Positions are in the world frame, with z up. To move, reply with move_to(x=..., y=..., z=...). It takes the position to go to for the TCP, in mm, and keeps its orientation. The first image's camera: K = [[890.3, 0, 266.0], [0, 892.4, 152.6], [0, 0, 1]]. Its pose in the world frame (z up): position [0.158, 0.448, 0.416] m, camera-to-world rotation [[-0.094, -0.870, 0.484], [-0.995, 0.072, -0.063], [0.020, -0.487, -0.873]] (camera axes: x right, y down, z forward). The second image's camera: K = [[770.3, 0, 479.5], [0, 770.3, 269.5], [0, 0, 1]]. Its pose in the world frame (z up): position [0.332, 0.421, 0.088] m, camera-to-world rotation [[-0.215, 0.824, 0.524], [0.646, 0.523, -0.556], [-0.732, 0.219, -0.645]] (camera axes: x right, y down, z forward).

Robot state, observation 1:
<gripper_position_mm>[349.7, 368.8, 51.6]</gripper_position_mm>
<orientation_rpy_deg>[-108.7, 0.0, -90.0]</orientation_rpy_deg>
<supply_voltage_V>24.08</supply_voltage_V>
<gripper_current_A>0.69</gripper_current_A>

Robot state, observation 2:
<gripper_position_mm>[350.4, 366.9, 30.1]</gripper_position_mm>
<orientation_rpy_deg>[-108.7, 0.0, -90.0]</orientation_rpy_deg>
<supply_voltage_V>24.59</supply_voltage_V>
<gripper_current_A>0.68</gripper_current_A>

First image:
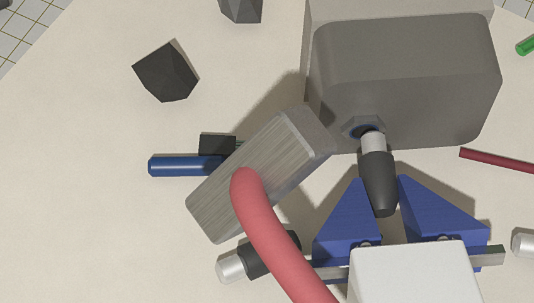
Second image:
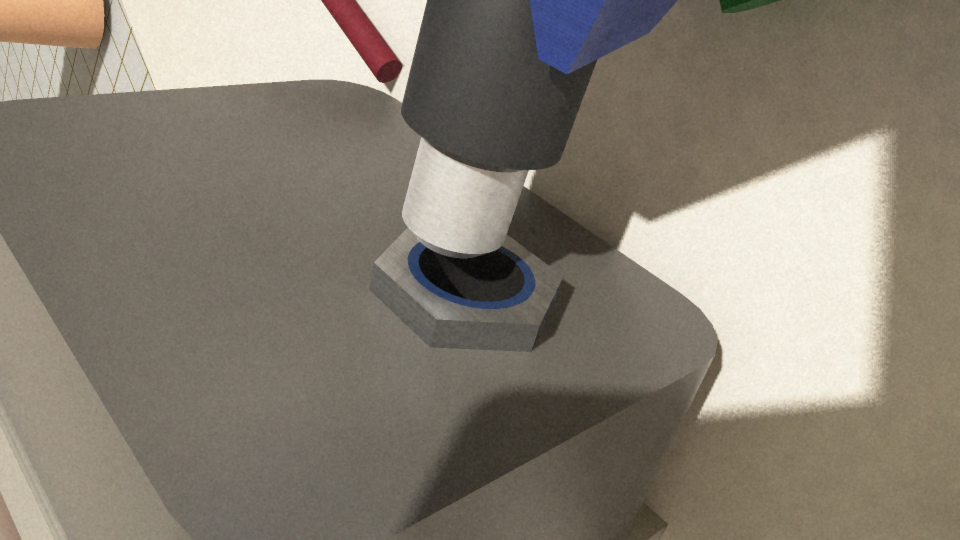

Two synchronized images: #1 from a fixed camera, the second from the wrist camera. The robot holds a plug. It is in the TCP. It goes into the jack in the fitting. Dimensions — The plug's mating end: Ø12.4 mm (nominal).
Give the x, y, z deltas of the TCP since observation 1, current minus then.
[0.7, -1.9, -21.5]
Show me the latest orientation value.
[-108.7, 0.0, -90.0]
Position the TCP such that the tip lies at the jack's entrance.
move_to(x=352.8, y=370.8, z=29.2)
